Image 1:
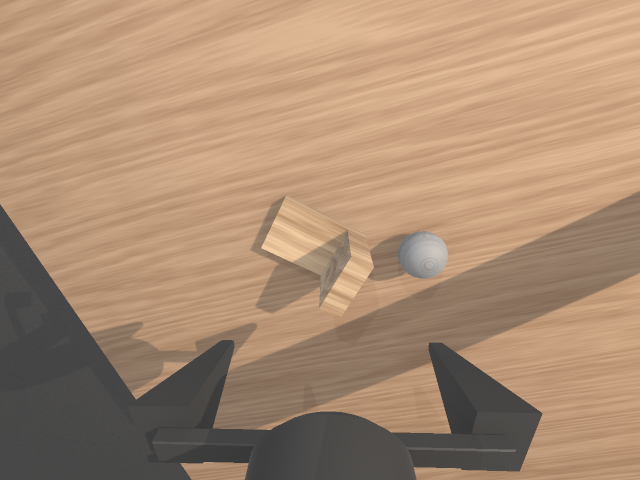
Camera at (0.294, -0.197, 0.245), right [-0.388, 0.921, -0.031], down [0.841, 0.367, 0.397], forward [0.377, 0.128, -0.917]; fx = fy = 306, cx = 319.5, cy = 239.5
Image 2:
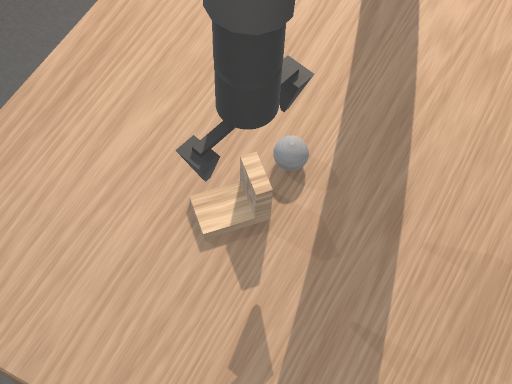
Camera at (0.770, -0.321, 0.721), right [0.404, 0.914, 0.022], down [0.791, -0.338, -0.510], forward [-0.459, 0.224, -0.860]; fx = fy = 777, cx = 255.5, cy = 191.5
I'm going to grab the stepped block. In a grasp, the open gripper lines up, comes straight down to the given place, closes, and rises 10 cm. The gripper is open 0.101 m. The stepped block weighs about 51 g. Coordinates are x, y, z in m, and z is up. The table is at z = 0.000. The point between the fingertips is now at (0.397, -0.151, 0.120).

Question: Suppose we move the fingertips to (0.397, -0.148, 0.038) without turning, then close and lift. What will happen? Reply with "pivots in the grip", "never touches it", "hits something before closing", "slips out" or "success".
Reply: success

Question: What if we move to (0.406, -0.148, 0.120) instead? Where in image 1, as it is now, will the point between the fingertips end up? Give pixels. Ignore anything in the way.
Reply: (329, 357)

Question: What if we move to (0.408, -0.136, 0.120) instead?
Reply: (349, 367)

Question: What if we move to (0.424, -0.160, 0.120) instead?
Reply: (297, 373)

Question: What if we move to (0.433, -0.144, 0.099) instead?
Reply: (318, 363)

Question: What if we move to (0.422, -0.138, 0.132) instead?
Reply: (335, 401)

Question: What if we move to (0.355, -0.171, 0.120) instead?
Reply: (328, 265)

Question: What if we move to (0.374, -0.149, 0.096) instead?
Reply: (350, 286)

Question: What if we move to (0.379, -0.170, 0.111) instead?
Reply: (311, 295)
